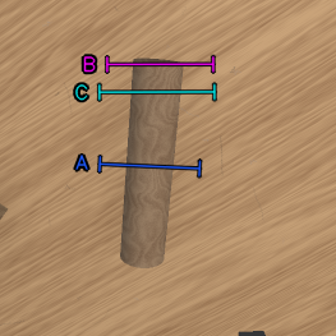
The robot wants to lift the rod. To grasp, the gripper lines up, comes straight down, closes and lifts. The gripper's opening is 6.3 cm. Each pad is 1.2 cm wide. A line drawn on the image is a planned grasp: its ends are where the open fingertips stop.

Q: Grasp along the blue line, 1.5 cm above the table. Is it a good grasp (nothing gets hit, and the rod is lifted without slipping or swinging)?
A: Yes.
